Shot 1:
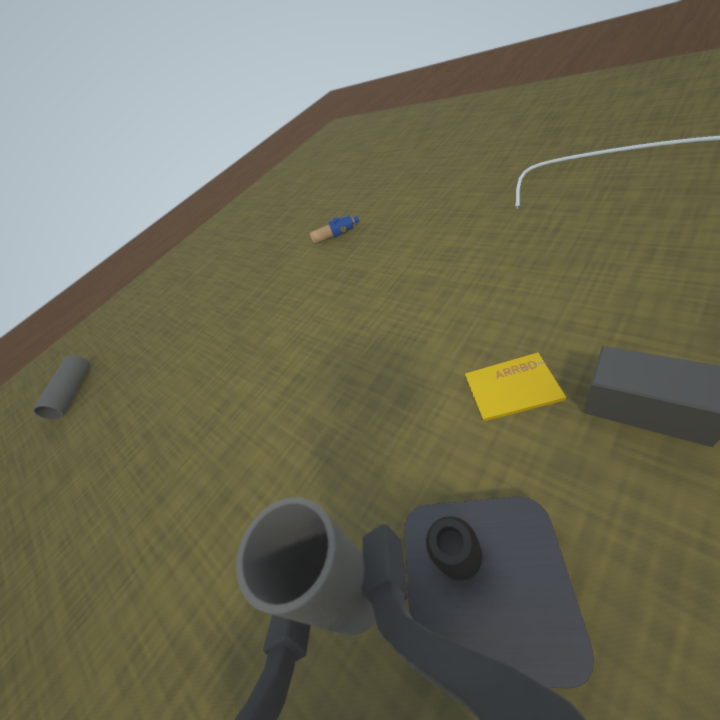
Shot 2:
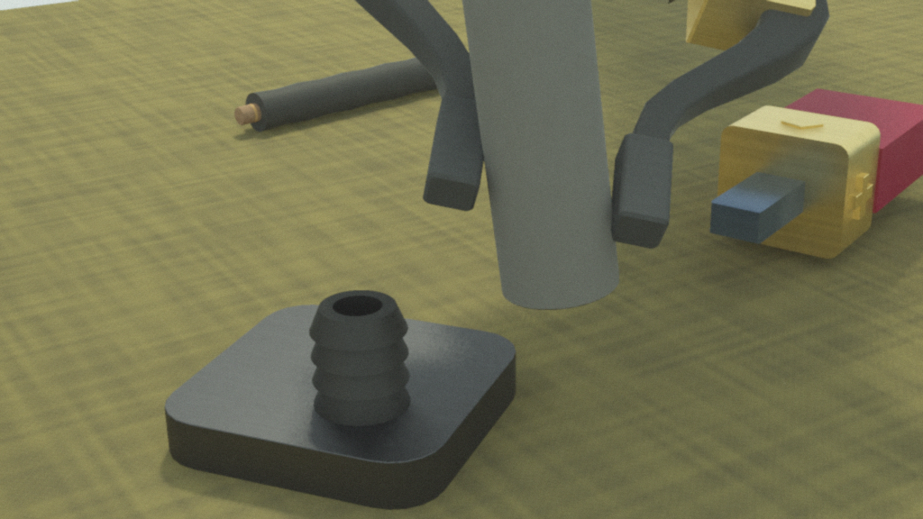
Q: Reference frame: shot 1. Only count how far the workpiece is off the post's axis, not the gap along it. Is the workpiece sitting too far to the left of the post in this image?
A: Yes
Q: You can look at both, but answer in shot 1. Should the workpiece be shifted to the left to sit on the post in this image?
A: No
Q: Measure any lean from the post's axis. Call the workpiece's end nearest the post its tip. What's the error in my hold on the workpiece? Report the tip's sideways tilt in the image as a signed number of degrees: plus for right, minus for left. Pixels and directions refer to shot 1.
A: -7°
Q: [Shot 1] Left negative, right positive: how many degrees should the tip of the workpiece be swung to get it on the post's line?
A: 7°
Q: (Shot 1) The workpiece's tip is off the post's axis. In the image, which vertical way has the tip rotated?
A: Down
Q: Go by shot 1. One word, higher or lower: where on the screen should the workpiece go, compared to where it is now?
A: higher
